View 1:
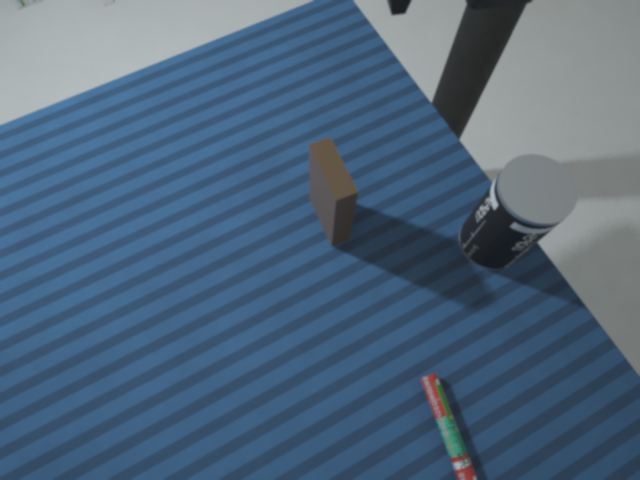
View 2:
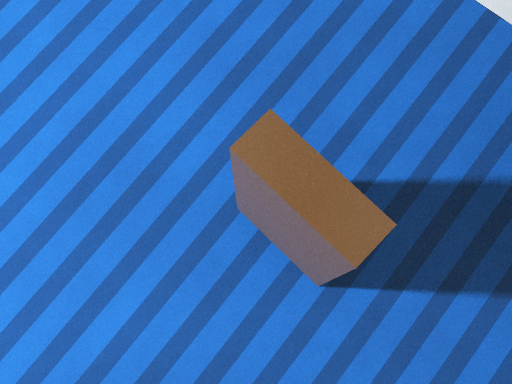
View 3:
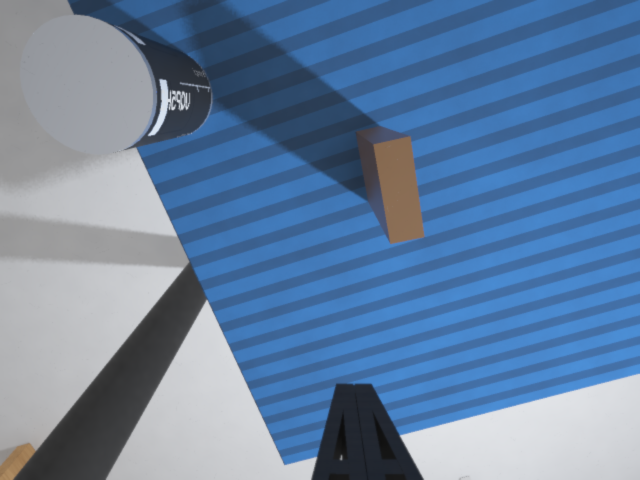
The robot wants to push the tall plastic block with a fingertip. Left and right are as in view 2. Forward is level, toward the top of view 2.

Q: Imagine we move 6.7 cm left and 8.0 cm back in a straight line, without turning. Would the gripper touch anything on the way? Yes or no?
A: No
